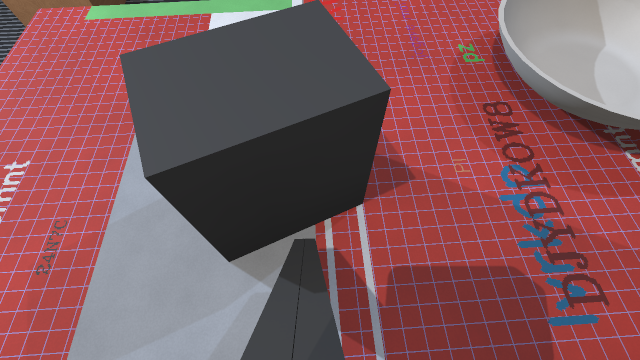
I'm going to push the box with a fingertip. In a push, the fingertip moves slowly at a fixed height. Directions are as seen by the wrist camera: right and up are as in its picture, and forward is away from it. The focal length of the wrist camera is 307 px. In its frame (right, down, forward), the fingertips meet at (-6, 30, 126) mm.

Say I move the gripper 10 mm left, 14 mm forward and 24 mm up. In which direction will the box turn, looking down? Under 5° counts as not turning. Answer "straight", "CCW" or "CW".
straight

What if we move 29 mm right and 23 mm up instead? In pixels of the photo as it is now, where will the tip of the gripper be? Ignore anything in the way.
(377, 197)

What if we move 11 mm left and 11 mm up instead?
(278, 226)
